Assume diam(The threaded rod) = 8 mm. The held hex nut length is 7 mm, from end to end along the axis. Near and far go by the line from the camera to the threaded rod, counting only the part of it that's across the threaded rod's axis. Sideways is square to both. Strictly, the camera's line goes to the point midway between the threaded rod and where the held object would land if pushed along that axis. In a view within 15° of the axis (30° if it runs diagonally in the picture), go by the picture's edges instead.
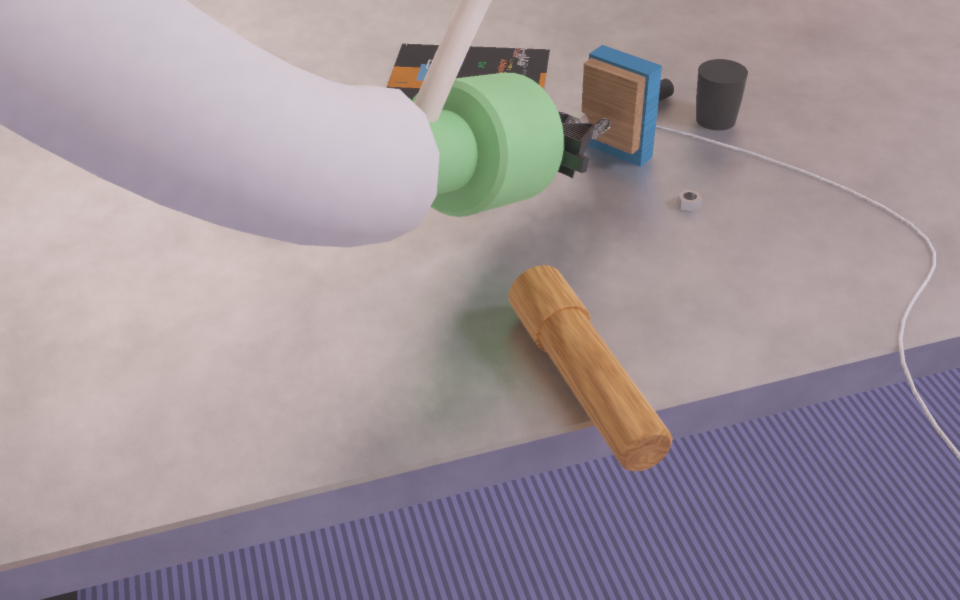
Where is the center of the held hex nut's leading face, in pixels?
(580, 120)
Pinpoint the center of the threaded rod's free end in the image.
(592, 133)
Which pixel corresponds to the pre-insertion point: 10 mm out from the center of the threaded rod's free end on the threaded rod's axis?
(583, 140)
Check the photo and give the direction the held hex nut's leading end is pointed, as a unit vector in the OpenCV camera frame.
[0.62, -0.57, 0.54]
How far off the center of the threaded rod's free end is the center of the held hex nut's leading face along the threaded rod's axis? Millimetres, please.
2 mm
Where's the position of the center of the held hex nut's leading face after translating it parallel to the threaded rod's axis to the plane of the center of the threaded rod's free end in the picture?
(582, 118)
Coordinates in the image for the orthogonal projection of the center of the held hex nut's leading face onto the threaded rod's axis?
(590, 135)
